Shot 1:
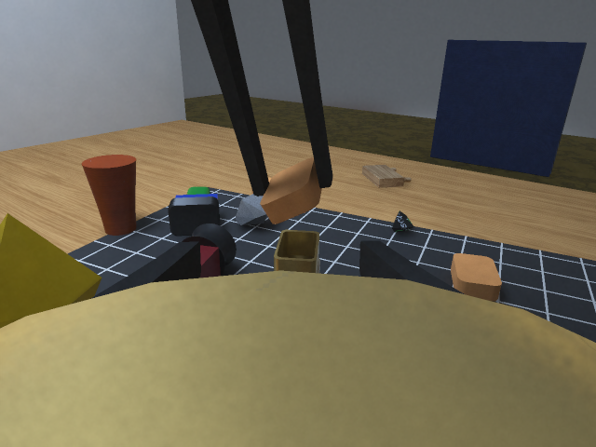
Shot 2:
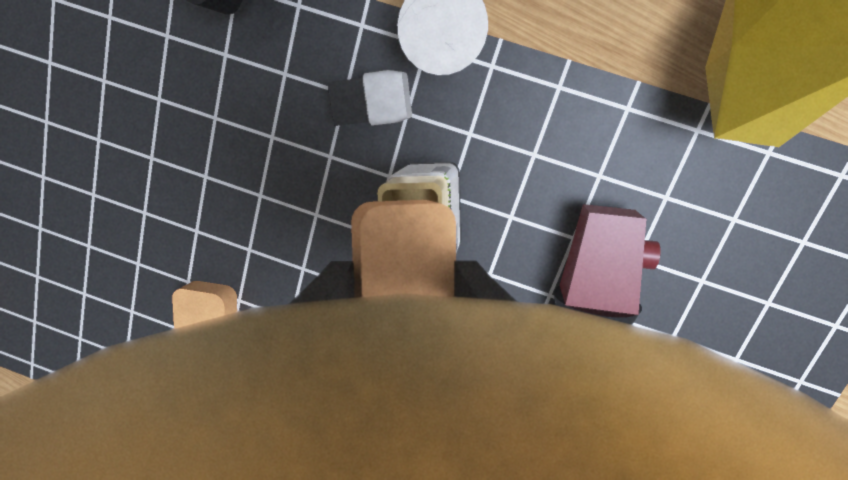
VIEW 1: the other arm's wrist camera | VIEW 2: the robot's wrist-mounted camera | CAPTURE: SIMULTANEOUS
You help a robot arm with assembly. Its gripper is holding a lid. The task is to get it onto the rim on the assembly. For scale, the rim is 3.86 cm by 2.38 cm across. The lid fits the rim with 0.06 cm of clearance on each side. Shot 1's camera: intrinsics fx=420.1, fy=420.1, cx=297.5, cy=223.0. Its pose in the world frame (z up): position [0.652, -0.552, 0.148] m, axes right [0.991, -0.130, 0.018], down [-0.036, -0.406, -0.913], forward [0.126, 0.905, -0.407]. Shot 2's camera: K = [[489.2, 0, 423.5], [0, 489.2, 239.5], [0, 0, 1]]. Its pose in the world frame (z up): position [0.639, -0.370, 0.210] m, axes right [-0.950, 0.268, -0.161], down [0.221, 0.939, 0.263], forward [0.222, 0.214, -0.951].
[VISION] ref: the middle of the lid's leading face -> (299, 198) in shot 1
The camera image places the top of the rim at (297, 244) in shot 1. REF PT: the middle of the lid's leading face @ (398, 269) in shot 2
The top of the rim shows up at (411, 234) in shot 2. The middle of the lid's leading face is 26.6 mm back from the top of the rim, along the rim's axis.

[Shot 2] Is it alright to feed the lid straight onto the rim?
Not yet. Tilt the lid's tail end 29° left and 5° down in the image, pivoting on its leading end. Roll it 3° counterclockwise, as seen from its tail end. Move the lid 0.46 cm up in the image. Then slide it straight on.

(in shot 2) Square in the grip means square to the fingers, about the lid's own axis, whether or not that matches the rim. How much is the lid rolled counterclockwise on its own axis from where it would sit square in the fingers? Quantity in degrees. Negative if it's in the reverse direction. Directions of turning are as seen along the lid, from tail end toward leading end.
1
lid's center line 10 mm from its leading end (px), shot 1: (290, 184)
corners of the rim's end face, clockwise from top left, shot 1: (282, 229), (319, 231), (316, 261), (272, 258)
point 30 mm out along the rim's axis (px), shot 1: (298, 196)
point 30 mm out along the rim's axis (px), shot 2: (394, 258)
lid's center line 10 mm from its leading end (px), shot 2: (407, 276)
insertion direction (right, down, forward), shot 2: [0.16, -0.26, 0.95]
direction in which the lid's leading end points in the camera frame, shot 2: [-0.33, -0.16, 0.93]
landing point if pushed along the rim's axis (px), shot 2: (412, 246)
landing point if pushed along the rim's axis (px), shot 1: (298, 240)

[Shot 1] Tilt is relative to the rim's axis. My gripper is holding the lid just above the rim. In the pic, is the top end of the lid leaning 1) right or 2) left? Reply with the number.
2

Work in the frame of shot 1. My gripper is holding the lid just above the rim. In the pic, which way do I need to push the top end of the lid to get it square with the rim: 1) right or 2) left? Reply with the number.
1

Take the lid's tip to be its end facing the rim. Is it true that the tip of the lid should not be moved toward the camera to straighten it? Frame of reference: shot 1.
No

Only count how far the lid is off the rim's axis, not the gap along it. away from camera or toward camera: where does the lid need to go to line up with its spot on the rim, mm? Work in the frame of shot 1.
toward camera, 4.6 mm

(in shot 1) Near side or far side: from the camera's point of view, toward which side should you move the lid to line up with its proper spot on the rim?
Near side
